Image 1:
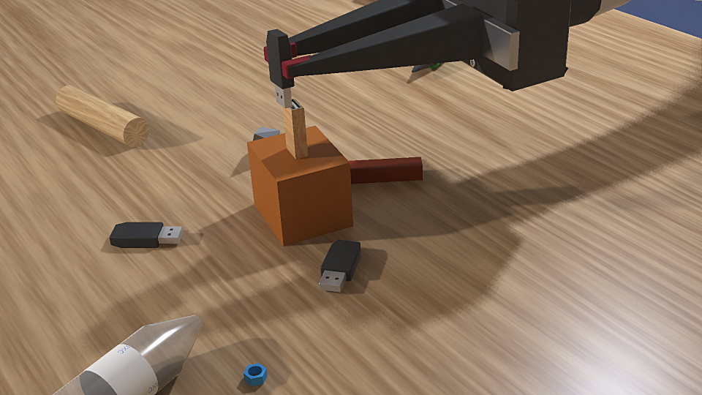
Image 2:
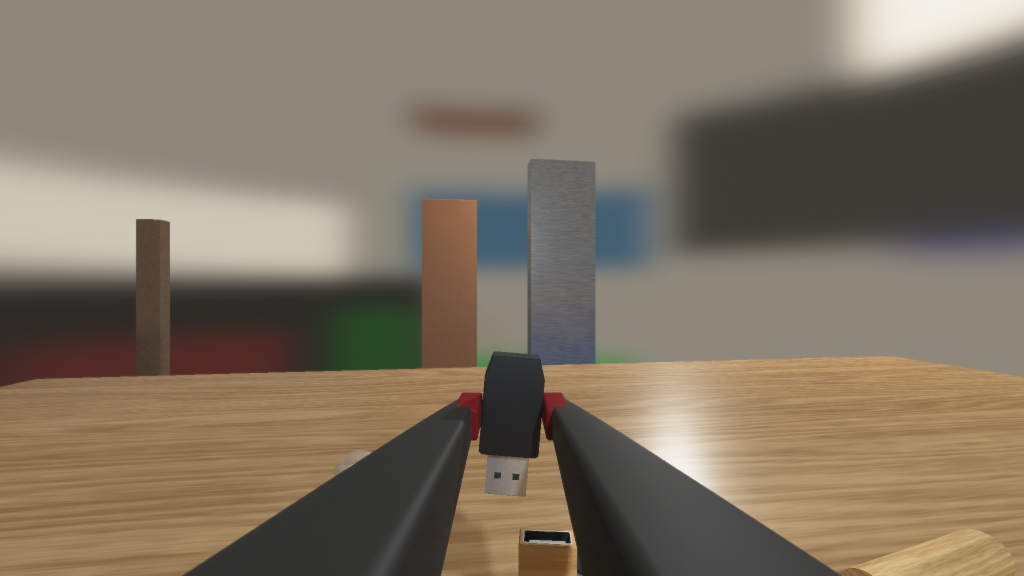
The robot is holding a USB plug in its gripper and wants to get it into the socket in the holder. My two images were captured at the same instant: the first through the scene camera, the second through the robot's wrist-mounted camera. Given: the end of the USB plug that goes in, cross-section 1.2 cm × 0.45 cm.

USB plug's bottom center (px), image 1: (284, 104)
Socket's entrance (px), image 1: (292, 104)
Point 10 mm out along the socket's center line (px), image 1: (291, 88)
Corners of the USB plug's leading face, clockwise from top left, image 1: (276, 102), (283, 100), (292, 106), (285, 108)
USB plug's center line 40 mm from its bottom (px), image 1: (277, 33)
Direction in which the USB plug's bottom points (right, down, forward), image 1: [0.06, 0.89, 0.46]
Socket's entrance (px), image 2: (547, 537)
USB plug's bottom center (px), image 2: (505, 491)
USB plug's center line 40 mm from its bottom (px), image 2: (516, 356)
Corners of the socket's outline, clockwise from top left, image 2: (524, 530), (569, 532), (571, 543), (524, 541)
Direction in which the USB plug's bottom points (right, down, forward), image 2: [-0.08, 1.00, 0.03]
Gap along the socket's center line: 7.2 mm
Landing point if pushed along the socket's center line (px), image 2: (505, 515)
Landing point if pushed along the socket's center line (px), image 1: (285, 116)

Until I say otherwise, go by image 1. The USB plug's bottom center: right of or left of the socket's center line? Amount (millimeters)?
Left, 4.8 mm

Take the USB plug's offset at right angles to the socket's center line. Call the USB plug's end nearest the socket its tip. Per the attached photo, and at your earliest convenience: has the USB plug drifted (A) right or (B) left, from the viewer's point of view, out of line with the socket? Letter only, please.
B

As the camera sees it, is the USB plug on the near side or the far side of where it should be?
the near side

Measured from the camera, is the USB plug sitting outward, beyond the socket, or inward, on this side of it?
Inward

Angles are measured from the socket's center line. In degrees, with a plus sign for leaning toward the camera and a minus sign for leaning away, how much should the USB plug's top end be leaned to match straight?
+5°

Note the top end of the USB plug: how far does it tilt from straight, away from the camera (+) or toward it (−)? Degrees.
5°

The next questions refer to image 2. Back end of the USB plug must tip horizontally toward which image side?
Left

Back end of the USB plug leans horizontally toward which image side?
Right
